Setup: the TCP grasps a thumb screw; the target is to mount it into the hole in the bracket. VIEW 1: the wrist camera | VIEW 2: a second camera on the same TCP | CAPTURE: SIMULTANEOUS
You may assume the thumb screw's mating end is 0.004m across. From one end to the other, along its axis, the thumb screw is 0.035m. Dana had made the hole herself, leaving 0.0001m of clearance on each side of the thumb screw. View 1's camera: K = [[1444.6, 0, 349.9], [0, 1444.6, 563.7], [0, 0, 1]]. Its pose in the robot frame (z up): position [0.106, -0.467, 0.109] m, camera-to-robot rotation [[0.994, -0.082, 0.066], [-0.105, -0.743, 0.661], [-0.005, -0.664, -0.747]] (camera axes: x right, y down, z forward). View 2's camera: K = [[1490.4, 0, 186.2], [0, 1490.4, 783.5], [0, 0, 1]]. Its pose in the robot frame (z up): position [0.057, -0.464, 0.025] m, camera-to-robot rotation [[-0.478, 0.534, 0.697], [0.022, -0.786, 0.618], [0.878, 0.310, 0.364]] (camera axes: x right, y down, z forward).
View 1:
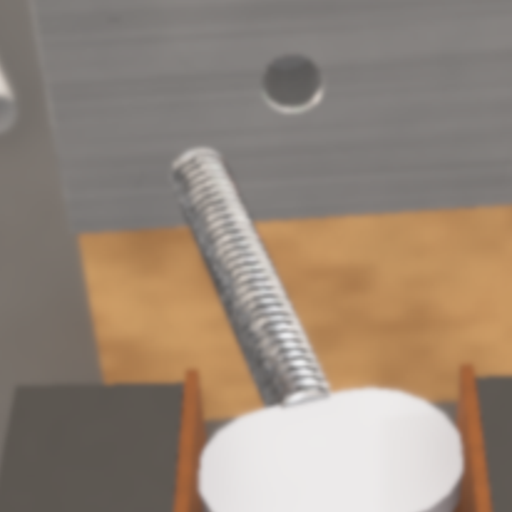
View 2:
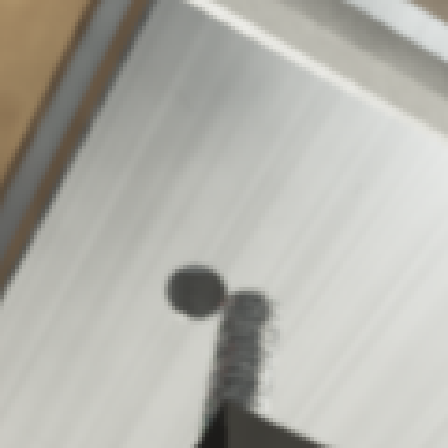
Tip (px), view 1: [198, 172]
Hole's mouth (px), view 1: [292, 83]
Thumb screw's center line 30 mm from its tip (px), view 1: [332, 479]
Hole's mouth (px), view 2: [195, 293]
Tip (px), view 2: [251, 310]
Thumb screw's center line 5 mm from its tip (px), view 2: [241, 369]
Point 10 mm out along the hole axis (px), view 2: [192, 380]
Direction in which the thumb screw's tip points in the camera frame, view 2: [0.14, -0.87, 0.47]
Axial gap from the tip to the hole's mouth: 11 mm
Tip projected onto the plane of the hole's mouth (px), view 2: [250, 213]
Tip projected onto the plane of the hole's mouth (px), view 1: [192, 85]
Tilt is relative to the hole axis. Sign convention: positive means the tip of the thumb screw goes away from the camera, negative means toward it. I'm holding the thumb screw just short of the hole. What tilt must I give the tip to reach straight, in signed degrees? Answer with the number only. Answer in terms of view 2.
10
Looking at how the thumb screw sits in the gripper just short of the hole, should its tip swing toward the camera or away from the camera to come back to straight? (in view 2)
Its tip should swing 10° away from the camera.
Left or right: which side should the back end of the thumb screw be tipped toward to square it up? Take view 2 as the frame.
Right
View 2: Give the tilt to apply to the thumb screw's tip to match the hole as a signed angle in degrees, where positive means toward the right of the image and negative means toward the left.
-7°
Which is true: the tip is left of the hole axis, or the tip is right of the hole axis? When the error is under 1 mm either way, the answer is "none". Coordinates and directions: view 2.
Right
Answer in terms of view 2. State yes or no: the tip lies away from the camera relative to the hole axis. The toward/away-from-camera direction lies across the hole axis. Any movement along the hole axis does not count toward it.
No
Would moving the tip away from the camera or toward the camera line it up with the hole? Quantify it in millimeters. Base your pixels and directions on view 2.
Away, 6 mm
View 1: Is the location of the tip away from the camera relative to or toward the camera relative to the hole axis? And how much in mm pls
Toward, 1 mm
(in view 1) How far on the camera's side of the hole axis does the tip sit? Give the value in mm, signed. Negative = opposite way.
+1
